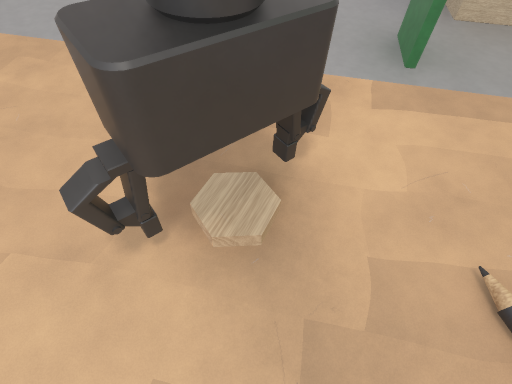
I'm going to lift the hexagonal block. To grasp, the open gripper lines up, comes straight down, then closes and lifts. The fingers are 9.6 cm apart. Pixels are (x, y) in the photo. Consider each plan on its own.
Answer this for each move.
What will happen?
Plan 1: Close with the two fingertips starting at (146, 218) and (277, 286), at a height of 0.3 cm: It slips out as the fingers close.
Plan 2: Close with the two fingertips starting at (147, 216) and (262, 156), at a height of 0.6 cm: A finger catches its edge, and pushes it aside.
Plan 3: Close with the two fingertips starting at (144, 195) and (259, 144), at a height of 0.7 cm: The fingers miss it, and close on air.
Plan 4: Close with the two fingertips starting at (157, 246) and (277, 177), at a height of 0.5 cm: It's held firmly, and lifts cleanly.
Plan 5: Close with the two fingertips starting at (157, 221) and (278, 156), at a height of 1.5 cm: The fingers miss it, and close on air.
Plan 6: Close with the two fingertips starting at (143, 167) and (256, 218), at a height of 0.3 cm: A finger hits the hexagonal block on the way in.
